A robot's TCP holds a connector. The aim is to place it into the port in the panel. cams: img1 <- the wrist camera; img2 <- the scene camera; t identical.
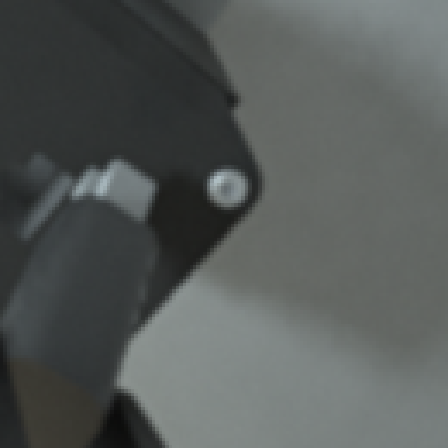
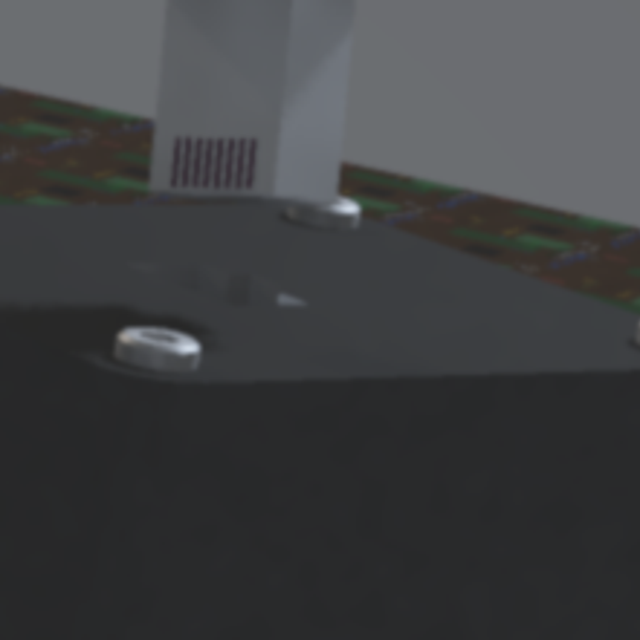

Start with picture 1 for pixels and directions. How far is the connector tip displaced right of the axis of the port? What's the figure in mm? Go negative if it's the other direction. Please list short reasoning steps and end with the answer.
Tip at (114, 200), port at (31, 197)
Gap along the axis ≈ 8.6 mm
Pushed straight in, it lands at (111, 179)
Its miss has a component of 81.0 px right
Scale that way ≈ 6.57 px/mm
Offset = 81.0 / 6.57 = 12.3 mm
Final answer: 12.3
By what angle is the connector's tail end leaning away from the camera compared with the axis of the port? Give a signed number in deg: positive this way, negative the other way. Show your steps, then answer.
Tip at (114, 200)
50 mm back along its center line: (37, 400)
If it were straight, that would be at (140, 362)
The difference has a component of 38.2 px away from the camera
At about 7.91 px/mm, that's 38.2 / 7.91 = 4.8 mm
Its tail end leans asin(4.8 / 50) = 6° that way, so its tip points towards the camera
Final answer: 6
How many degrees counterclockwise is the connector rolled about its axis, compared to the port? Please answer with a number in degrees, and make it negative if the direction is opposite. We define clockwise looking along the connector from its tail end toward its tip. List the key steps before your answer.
Across its tip, its midline runs from (89, 183) to (139, 216)
Matched to the port, that would run from (91, 180) to (137, 218)
So it's rolled about 7° counterclockwise
Final answer: 7
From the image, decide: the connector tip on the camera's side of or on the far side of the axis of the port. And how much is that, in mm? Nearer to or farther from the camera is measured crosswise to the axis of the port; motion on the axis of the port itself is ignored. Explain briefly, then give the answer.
Picture 1: tip at (114, 200), port at (31, 197)
Picture 2: tip at (241, 200), port at (216, 283)
Let g be the gap along the axis, d the offset away from picture 1's camera, and s the offset to the right in picture 1
s ≈ 12.3 mm
In picture 1 it looks 0.2 mm out along the axis: 0.35 g + 0.93 d - 0.09 s = 0.2
In picture 2 it looks 6.0 mm out along the axis: 0.98 g + 0.02 d - 0.19 s = 6.0
Solving: g = 8.5 mm, d = -1.8 mm
Final answer: 1.8 mm to the camera's side
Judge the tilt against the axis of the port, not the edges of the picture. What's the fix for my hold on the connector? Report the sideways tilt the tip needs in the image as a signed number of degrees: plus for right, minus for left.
-13°
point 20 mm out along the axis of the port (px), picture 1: (30, 248)
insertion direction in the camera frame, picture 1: [-0.03, -0.45, 0.89]
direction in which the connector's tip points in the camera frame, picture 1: [0.20, -0.54, 0.82]
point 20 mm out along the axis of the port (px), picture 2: (262, 13)
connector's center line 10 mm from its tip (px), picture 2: (255, 57)
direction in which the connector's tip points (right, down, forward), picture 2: [-0.09, 0.99, 0.07]
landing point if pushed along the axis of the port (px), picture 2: (221, 319)
